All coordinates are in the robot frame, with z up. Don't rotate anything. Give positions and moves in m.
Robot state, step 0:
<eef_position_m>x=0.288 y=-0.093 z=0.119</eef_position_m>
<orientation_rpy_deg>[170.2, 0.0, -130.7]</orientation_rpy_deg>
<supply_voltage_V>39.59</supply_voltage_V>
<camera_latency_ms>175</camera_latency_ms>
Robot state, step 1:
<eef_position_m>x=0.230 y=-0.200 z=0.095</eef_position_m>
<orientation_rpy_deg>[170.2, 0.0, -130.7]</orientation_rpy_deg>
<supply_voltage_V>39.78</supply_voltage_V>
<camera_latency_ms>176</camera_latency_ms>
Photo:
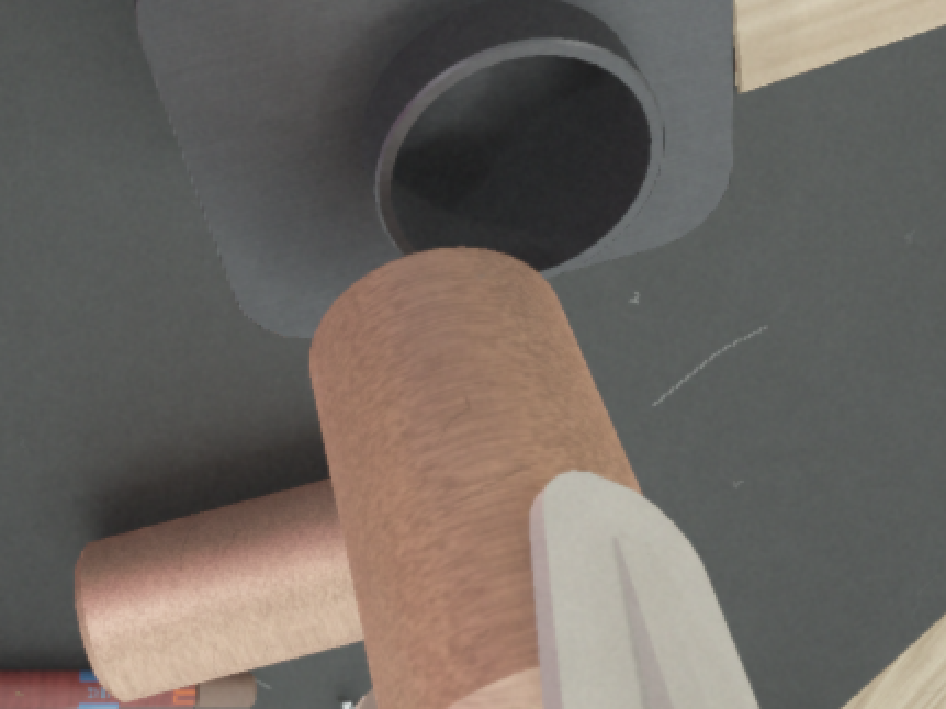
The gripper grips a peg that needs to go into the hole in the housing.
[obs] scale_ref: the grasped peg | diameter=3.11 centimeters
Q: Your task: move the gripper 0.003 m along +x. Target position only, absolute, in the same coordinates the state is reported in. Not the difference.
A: x=0.233 y=-0.200 z=0.095
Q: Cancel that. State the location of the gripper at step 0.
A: x=0.288 y=-0.093 z=0.119
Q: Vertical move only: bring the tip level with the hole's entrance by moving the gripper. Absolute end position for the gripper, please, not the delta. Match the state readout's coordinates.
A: x=0.230 y=-0.200 z=0.087
